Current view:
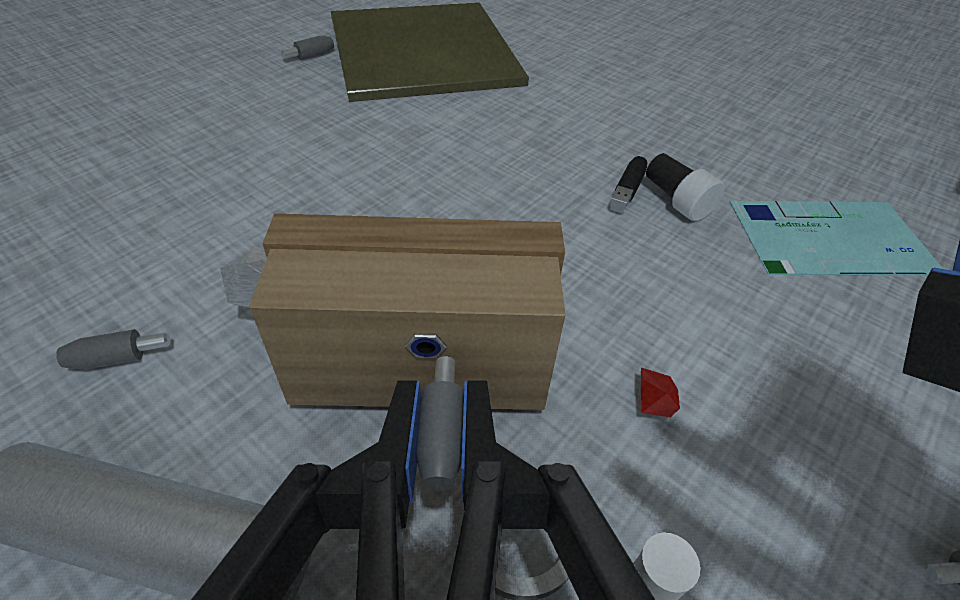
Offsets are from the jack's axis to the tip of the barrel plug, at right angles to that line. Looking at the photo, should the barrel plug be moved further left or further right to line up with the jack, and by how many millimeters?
Further left, 6.0 mm
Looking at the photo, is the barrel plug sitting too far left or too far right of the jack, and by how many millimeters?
Too far right, 6.0 mm
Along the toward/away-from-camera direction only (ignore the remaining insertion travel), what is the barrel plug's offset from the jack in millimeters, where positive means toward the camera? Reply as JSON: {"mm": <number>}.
{"mm": 10.1}
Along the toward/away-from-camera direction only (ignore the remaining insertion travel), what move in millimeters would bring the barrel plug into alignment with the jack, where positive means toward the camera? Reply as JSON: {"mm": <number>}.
{"mm": -10.1}
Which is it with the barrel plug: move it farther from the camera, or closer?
Move it farther from the camera, 10.1 mm.
